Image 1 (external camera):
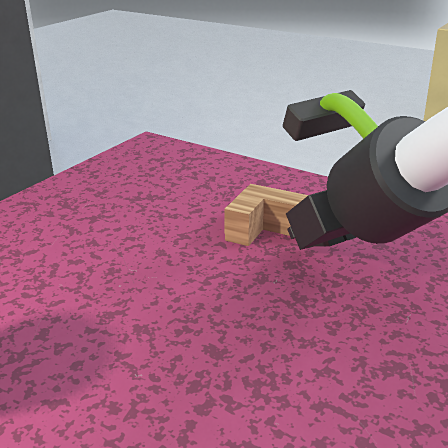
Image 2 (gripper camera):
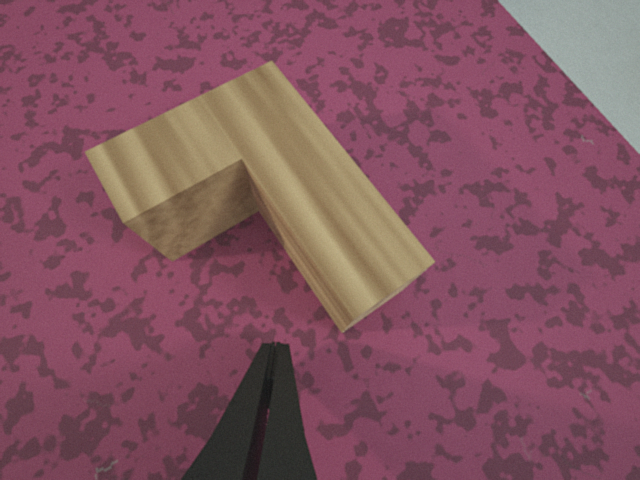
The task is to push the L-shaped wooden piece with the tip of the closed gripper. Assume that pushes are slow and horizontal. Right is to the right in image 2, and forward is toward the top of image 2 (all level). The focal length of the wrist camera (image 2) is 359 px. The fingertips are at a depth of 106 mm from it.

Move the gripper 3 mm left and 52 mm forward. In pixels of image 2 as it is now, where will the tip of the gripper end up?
(273, 198)

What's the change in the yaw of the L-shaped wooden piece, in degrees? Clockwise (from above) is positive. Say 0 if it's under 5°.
-12
